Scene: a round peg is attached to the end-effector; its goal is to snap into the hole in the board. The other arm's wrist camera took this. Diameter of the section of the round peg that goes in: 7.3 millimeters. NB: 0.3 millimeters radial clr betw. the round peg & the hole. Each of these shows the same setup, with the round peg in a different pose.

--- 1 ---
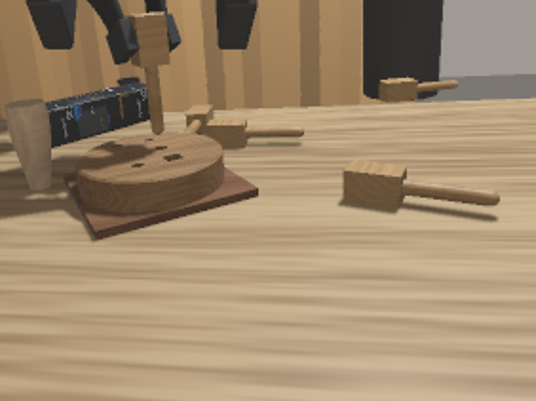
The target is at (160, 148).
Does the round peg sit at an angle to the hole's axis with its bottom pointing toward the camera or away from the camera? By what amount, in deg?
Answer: 0°
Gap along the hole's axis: 8.1 mm

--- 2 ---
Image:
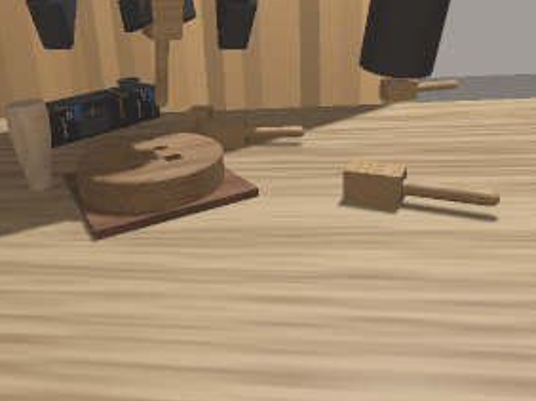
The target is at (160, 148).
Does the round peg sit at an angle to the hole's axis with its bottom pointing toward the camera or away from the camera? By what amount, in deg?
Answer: Away, 9°
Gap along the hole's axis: 23.1 mm

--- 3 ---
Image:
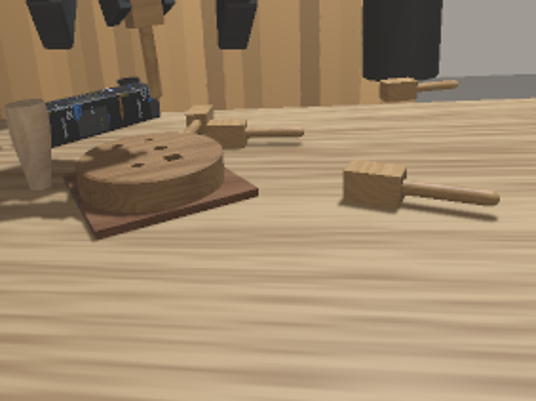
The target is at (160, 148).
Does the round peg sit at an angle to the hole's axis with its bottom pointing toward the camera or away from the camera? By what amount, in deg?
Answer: 0°
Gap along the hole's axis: 28.2 mm

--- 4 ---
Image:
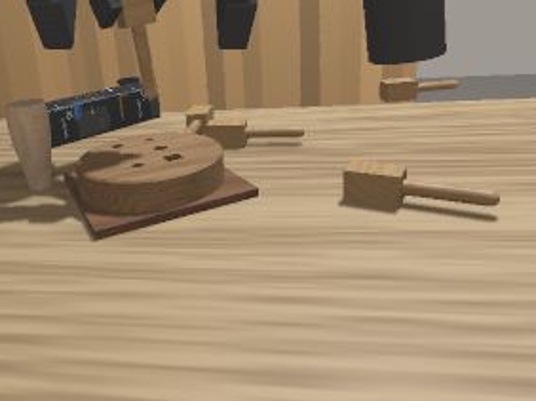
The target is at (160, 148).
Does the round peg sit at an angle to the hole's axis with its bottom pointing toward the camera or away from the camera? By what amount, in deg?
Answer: Toward, 1°
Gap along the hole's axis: 29.2 mm

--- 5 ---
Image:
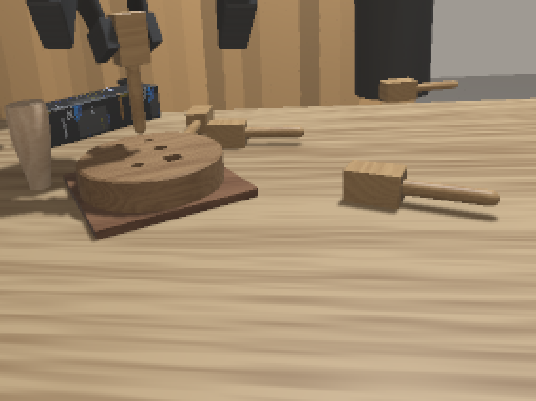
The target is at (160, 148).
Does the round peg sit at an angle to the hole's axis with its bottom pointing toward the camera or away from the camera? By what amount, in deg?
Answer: 0°
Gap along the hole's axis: 9.5 mm

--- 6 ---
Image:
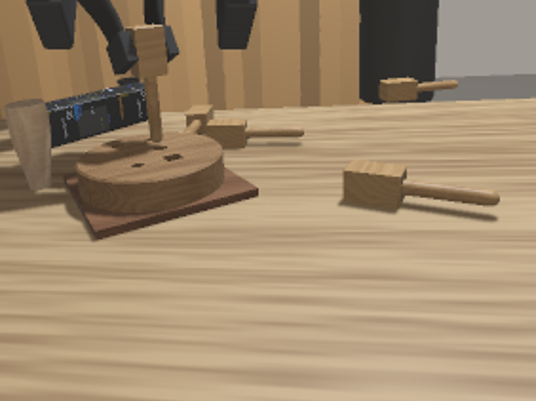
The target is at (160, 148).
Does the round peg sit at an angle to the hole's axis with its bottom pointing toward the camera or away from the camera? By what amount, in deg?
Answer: 0°
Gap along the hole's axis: 1.6 mm

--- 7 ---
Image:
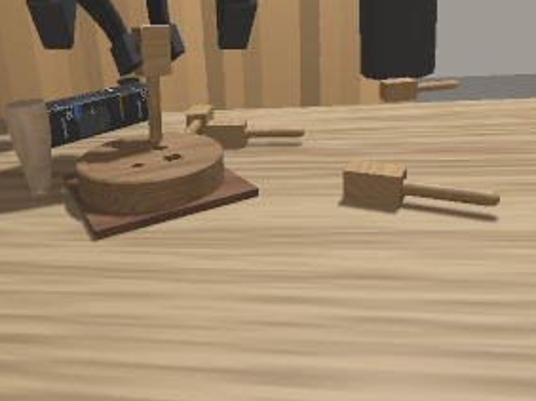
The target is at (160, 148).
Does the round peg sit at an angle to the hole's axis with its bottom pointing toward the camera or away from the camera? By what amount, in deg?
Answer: Toward, 4°
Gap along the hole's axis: 1.5 mm

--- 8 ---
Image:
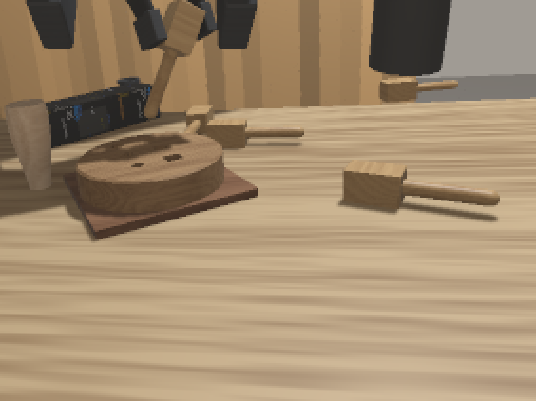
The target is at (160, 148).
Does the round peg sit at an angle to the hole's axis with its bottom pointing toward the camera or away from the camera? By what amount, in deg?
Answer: Toward, 18°
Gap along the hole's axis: 18.5 mm
